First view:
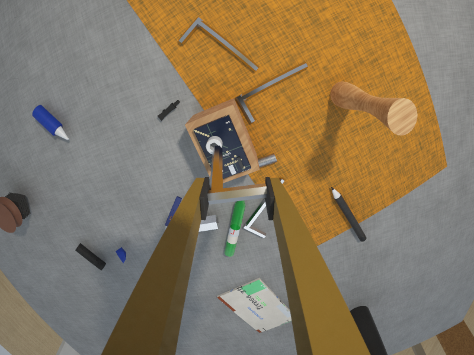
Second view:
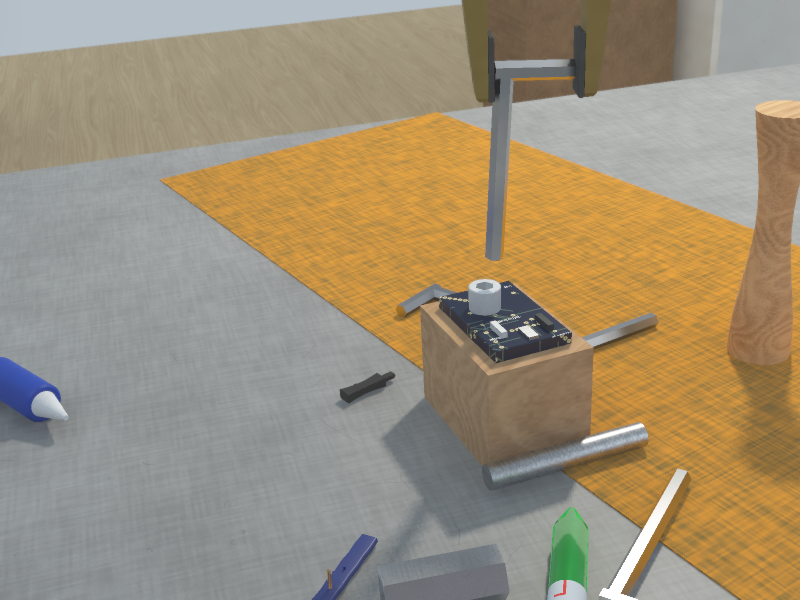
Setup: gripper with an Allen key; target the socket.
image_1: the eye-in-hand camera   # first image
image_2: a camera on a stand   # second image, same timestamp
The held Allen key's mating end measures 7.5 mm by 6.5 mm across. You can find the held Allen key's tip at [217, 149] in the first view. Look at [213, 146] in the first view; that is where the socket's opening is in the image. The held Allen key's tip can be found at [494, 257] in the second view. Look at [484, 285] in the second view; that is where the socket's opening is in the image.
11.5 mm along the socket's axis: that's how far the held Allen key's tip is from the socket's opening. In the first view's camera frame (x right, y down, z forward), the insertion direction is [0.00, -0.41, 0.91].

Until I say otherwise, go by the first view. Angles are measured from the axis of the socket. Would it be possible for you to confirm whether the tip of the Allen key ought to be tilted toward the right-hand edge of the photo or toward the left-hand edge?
It ought to be tilted toward the right-hand edge.
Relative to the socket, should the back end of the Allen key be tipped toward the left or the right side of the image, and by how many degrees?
Toward the left side, 3 degrees
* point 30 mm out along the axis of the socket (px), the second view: [483, 216]
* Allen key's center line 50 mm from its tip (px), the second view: [500, 137]
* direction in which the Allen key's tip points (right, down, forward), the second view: [0.00, 0.89, 0.46]
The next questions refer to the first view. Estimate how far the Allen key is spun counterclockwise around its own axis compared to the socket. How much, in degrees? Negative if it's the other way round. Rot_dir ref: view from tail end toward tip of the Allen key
-16
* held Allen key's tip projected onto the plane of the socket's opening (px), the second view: [494, 283]
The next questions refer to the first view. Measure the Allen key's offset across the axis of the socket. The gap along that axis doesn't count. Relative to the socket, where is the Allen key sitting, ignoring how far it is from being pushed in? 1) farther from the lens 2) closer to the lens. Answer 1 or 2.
2
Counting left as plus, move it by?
3.5 mm
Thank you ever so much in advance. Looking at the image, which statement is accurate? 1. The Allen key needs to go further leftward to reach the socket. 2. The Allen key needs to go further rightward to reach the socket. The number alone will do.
1
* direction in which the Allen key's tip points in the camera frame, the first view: [-0.06, -0.42, 0.91]
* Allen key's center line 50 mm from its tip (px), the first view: [216, 176]
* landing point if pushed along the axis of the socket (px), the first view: [218, 145]
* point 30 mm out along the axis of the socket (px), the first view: [210, 159]
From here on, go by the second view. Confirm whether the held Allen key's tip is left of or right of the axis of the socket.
right
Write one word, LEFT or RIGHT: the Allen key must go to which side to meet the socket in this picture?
LEFT
